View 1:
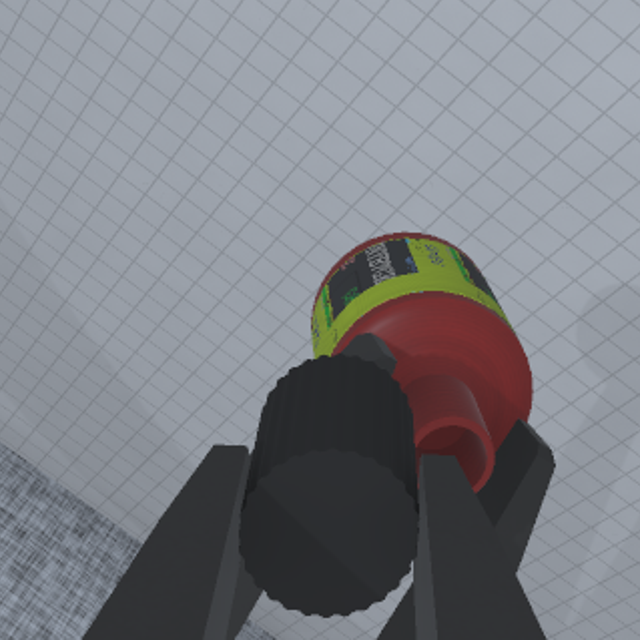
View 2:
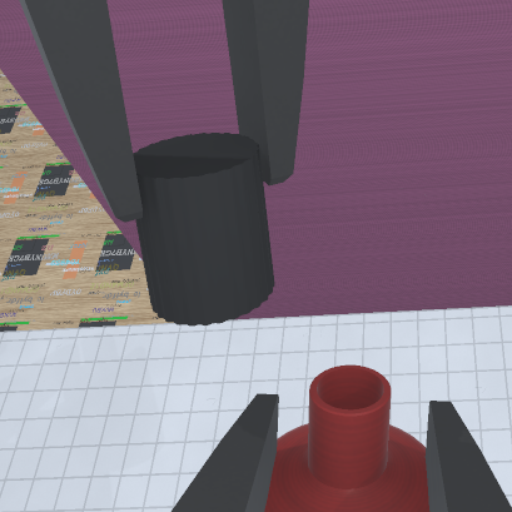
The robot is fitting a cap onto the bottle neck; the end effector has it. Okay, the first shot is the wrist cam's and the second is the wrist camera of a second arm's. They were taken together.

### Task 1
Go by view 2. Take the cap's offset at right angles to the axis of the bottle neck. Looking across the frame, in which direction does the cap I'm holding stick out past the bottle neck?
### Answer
To the left.
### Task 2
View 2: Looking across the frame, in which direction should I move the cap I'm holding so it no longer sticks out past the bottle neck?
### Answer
To the right.
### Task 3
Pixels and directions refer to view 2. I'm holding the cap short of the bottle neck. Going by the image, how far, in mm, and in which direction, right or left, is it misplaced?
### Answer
23.9 mm, left
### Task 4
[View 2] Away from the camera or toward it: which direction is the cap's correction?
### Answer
Toward the camera.
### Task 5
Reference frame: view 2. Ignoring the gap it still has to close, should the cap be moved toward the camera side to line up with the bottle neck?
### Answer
Yes
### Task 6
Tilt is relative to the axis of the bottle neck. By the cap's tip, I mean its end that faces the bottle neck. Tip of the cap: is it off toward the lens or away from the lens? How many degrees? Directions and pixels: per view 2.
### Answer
Away from the lens, 2°
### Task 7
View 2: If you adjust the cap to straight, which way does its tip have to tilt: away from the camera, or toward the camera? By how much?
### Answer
Toward the camera, 2 degrees
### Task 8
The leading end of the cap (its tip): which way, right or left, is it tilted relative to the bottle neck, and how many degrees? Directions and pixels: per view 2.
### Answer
Right, 6°
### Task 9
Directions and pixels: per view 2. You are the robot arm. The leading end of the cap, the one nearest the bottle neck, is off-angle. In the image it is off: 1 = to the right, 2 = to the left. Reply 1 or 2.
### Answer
1
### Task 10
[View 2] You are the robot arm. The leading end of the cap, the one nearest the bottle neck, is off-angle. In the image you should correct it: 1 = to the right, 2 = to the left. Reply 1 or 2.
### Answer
2
